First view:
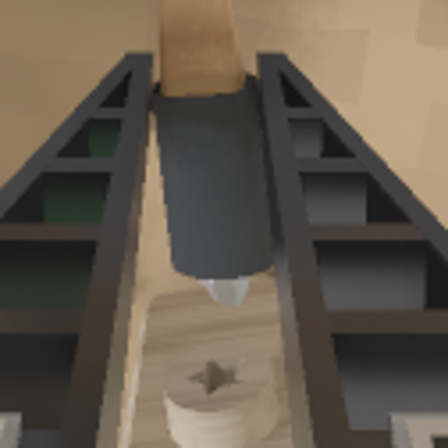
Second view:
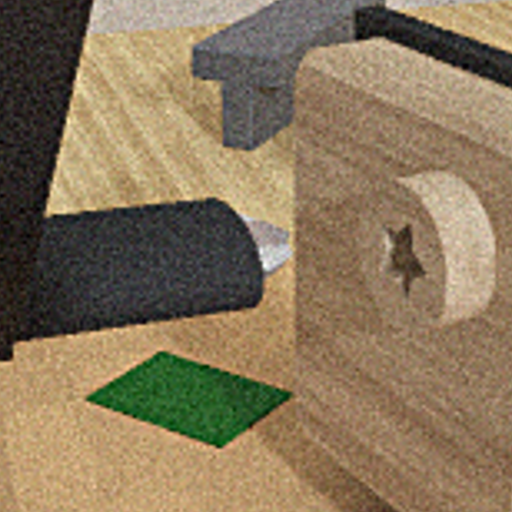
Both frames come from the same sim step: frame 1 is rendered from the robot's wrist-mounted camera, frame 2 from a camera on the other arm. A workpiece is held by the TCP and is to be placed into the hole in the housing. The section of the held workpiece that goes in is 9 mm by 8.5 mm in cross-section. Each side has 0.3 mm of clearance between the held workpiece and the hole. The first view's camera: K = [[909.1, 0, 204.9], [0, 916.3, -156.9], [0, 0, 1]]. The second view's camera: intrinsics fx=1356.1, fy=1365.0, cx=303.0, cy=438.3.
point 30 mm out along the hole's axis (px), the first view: (190, 194)
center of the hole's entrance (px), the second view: (400, 258)
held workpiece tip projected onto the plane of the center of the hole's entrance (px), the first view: (241, 383)
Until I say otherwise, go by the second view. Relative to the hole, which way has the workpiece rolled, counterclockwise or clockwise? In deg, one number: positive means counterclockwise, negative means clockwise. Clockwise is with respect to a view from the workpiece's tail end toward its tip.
-7
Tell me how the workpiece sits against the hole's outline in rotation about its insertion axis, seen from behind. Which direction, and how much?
Clockwise, 7 degrees
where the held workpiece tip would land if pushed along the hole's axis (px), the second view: (382, 222)
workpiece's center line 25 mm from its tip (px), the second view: (73, 272)
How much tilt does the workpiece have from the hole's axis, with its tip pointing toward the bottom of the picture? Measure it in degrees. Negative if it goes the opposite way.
+5
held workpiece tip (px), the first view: (229, 300)
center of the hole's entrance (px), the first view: (217, 375)
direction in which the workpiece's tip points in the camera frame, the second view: [0.87, -0.17, 0.47]
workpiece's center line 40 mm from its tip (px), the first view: (200, 58)
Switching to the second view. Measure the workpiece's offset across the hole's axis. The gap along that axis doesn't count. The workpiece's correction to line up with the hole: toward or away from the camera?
Toward
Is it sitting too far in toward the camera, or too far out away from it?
Too far out away from it
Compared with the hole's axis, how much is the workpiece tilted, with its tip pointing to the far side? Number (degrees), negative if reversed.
+1
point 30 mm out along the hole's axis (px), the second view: (169, 317)
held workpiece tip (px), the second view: (283, 246)
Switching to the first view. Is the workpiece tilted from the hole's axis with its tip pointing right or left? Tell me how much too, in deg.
left, 2°
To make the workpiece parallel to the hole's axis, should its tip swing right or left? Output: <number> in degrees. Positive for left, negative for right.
-2
